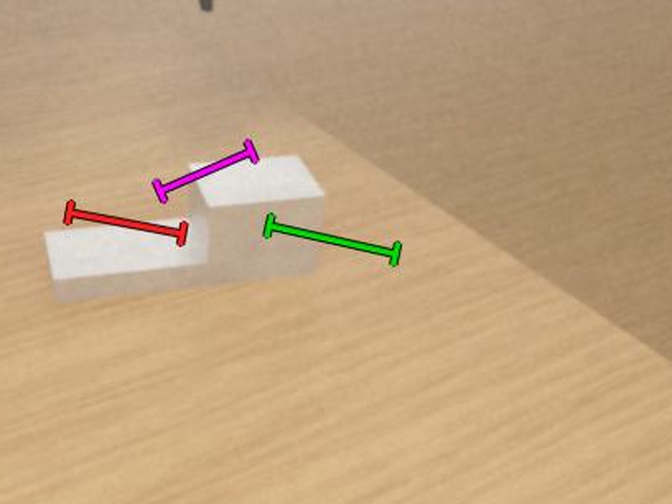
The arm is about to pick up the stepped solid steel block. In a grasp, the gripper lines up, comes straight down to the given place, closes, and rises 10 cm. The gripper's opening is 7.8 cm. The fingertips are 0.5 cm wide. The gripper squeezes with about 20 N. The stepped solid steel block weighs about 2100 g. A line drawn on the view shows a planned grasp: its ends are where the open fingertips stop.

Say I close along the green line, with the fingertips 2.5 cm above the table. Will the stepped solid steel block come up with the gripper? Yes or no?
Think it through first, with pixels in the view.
Open fingertips: [269, 225] and [395, 254]
Way in: a finger hits the stepped solid steel block at [269, 185].
Answer: No
